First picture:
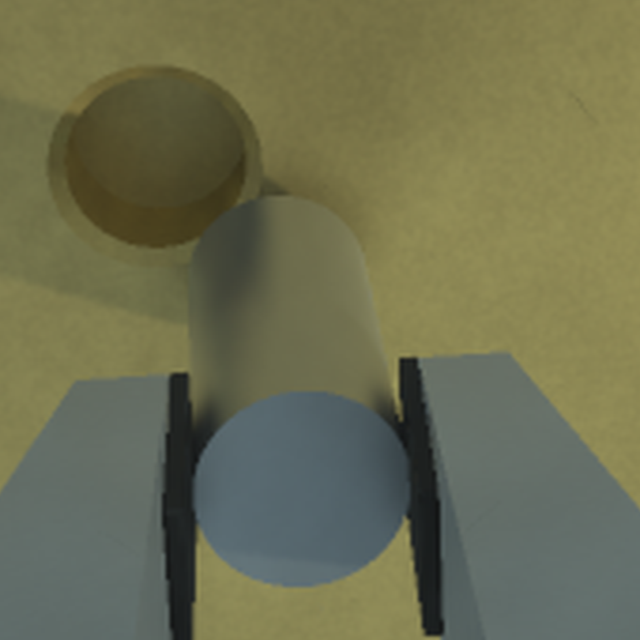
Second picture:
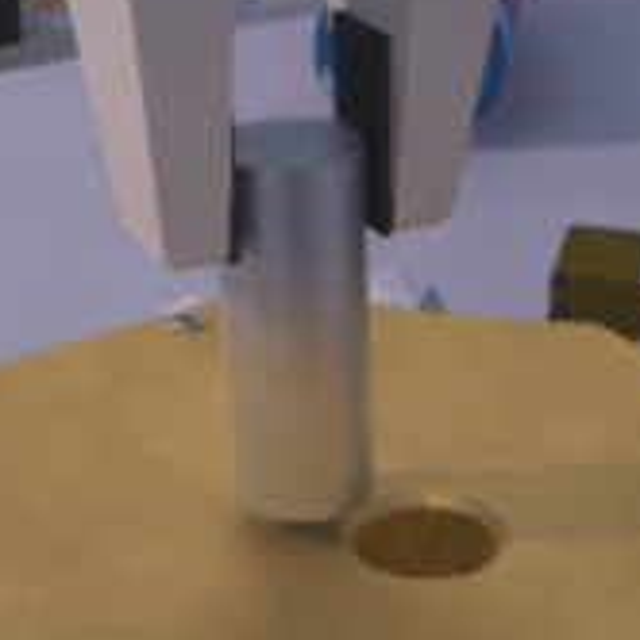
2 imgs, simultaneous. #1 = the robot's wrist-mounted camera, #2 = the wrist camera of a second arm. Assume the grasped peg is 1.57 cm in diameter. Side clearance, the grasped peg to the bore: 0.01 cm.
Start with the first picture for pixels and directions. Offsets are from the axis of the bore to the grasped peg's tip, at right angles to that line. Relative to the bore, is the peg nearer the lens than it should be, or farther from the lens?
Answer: Farther

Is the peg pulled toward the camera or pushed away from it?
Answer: pushed

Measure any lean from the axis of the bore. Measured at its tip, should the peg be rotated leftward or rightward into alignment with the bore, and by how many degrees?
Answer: Rightward, 2°

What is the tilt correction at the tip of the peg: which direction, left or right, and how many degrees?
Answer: Right, 2°

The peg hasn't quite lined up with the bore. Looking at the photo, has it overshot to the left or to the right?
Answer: It has overshot to the right.

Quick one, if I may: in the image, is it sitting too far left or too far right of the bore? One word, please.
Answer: right

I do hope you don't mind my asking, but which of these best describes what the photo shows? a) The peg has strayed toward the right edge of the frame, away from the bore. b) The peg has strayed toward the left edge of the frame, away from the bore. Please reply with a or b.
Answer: a

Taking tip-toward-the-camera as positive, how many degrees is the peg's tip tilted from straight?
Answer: 2 degrees

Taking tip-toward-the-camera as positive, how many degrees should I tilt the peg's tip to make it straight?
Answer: -2 degrees

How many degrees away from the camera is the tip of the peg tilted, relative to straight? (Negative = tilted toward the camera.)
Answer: -2°
